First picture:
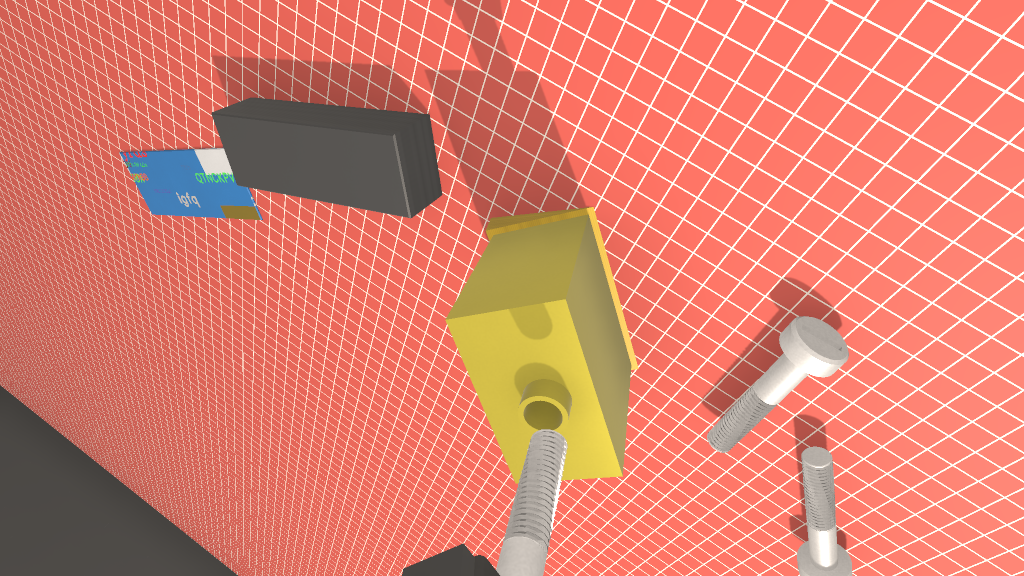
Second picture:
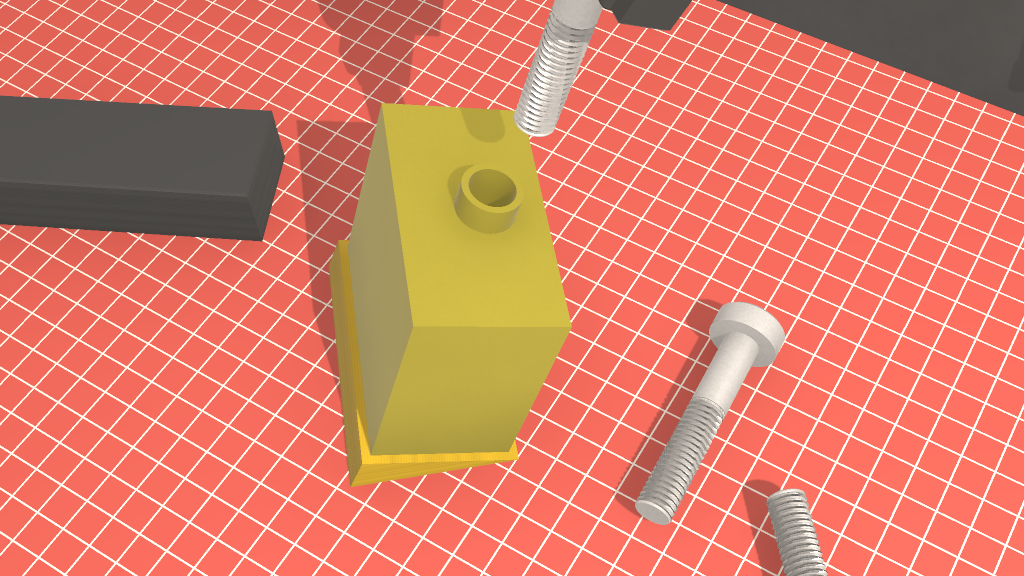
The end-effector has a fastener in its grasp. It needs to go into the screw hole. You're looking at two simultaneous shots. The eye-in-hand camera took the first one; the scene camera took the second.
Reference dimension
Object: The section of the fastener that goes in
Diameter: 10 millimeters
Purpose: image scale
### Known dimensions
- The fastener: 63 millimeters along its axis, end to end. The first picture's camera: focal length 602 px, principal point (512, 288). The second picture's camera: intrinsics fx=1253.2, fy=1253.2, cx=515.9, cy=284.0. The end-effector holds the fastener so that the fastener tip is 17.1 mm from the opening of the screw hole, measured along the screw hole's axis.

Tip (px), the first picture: (549, 442)
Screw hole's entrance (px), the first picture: (542, 416)
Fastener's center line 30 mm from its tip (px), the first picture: (526, 541)
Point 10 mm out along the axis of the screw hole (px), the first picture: (536, 440)
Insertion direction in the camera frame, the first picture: [0.21, -0.50, 0.84]
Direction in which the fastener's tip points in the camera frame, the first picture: [0.21, -0.50, 0.84]
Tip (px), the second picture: (534, 121)
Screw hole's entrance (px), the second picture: (492, 187)
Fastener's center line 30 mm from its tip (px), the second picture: (571, 22)
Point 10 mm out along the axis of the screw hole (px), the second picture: (503, 159)
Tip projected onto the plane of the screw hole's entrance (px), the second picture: (515, 171)
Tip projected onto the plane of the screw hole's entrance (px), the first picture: (558, 399)
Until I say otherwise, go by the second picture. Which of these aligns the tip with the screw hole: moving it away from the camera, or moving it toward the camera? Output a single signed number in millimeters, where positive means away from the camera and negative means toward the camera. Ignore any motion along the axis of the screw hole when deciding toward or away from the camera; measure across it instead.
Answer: -8
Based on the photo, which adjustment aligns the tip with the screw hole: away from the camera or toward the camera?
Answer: Toward
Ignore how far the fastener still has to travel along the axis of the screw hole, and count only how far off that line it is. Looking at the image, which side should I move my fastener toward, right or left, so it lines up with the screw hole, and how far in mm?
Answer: Left, 4 mm
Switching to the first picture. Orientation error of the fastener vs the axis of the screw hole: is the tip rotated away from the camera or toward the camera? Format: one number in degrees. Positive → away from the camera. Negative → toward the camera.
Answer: 0.0
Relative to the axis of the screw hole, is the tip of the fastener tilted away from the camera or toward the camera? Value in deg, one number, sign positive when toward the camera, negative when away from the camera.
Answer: 0.0
